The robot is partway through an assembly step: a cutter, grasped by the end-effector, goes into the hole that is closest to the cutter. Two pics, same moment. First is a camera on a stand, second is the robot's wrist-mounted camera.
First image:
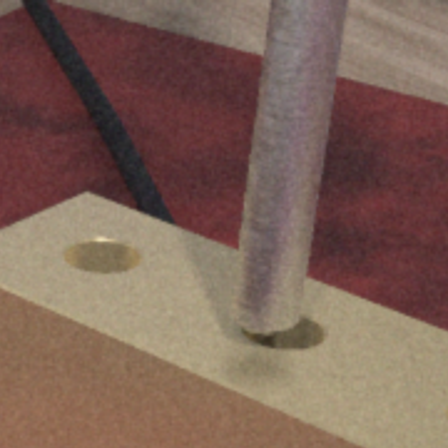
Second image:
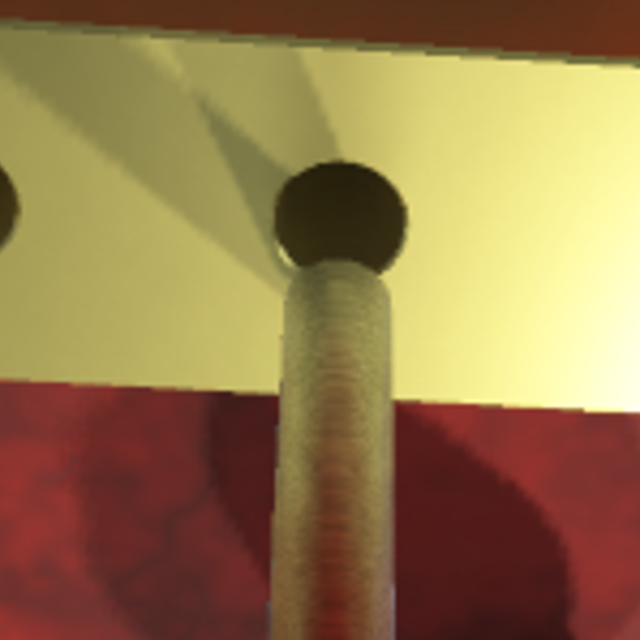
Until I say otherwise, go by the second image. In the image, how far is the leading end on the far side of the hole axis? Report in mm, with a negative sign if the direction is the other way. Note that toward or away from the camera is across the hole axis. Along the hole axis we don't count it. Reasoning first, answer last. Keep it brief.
The second image: leading end at (338, 301), hole at (339, 224)
The first image: leading end at (263, 321), hole at (284, 329)
Let g be the gap along the axis, d the offset away from the second image's camera, and s the offset to the right in the second image
s ≈ 0.0 mm
In the second image it looks 4.4 mm out along the axis: 0.52 g + 0.85 d = 4.4
In the first image it looks 0.6 mm out along the axis: 0.89 g - 0.39 d - 0.24 s = 0.6
Solving: g = 2.3 mm, d = 3.8 mm
So: 3.8
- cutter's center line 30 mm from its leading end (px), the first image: (306, 19)
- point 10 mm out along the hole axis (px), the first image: (297, 236)
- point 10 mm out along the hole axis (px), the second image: (337, 319)
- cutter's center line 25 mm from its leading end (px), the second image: (332, 566)
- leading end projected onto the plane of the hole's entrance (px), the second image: (338, 279)
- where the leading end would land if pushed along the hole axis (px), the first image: (260, 342)
